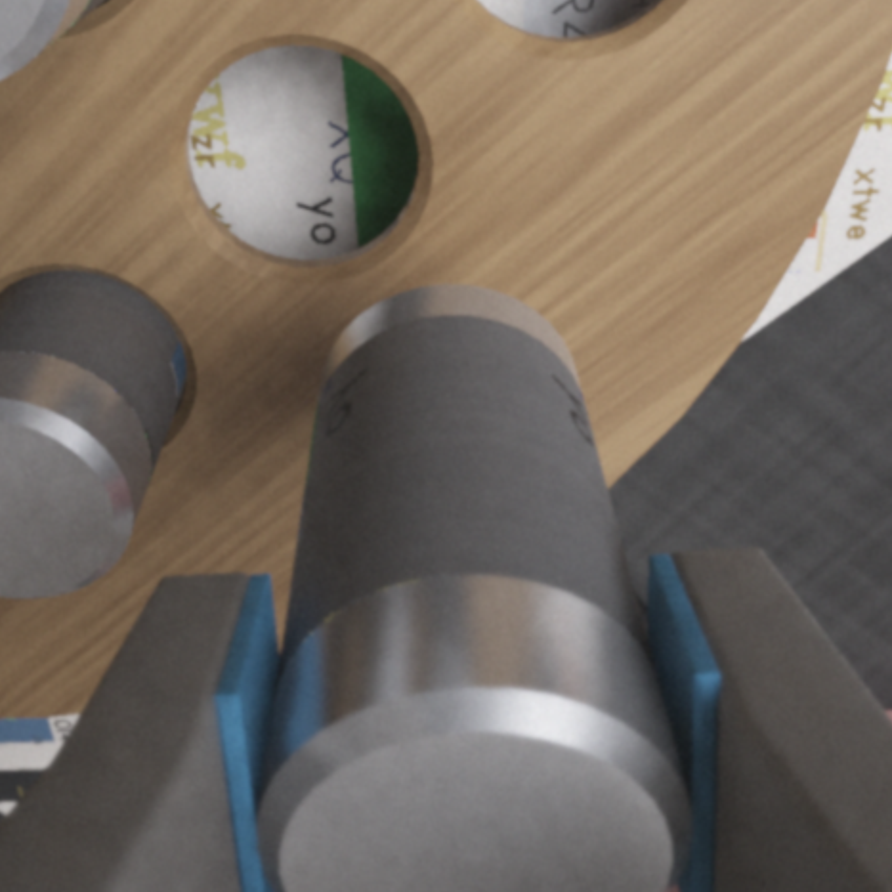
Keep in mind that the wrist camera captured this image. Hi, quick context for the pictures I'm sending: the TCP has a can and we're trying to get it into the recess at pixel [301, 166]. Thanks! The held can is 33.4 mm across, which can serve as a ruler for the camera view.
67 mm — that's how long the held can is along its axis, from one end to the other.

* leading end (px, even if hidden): (448, 391)
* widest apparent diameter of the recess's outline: 238 px
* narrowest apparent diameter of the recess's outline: 221 px
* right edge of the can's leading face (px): (559, 400)
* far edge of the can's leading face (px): (437, 482)
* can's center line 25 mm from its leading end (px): (455, 513)
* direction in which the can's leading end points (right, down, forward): [0.00, -0.47, 0.88]
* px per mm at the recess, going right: 6.9
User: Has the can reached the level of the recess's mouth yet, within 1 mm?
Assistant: no
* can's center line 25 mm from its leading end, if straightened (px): (455, 513)
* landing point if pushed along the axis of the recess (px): (442, 291)
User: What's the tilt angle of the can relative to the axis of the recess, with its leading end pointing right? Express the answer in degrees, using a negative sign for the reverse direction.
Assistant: 0
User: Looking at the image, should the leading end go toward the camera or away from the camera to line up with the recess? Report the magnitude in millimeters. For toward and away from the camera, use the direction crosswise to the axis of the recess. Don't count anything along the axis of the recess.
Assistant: 18 mm toward
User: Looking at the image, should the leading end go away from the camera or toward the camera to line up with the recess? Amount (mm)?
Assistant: 18 mm toward
